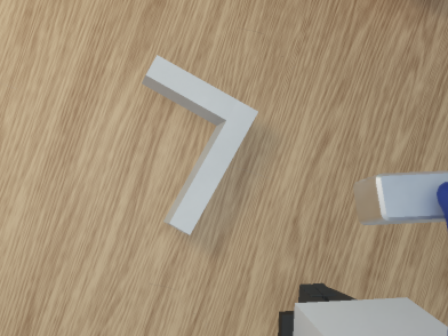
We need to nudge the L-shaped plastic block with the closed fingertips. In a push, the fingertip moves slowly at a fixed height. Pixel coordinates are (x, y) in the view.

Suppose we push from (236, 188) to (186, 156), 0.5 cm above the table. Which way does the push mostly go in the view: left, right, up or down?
left

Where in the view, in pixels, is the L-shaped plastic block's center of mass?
(200, 137)

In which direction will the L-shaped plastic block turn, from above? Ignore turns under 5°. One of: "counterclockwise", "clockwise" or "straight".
clockwise
